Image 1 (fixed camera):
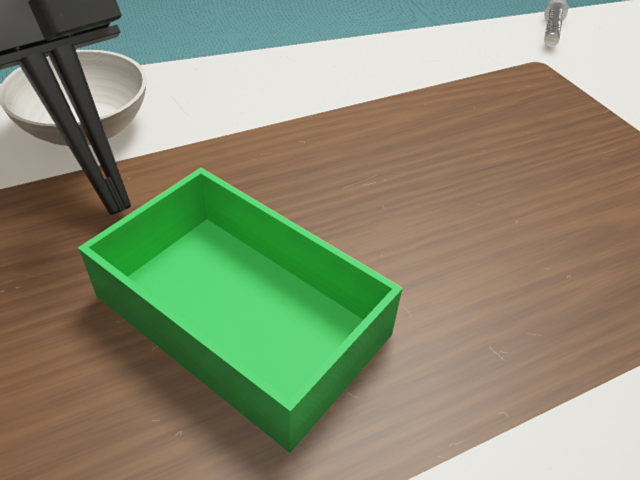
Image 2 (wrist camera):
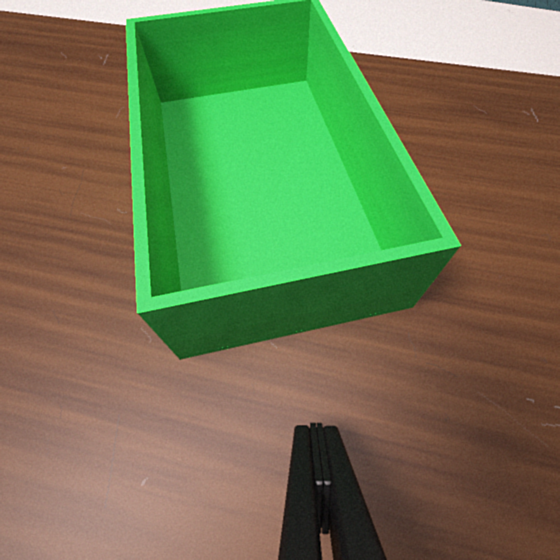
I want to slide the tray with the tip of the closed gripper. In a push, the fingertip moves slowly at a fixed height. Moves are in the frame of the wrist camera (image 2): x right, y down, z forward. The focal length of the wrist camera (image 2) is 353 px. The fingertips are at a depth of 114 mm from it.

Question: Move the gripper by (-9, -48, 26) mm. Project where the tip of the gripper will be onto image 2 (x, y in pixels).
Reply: (286, 292)

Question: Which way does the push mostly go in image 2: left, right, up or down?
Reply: up

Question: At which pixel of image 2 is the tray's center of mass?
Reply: (258, 162)

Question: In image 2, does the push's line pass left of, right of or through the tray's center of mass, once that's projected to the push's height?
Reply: Through it

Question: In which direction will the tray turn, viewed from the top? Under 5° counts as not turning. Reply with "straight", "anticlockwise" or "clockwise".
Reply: straight
